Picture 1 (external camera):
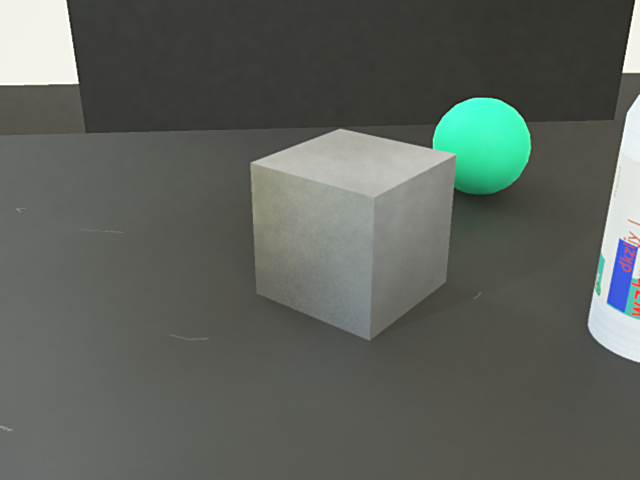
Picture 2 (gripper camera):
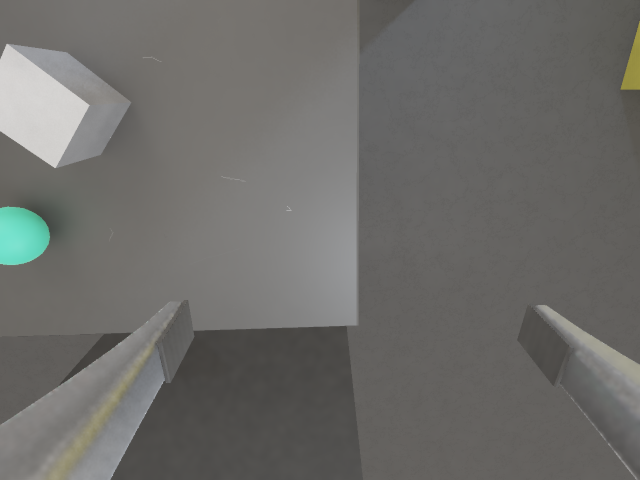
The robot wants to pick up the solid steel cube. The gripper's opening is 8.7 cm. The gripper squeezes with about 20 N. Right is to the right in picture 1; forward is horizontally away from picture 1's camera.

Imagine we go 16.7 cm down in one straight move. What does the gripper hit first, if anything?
Nothing
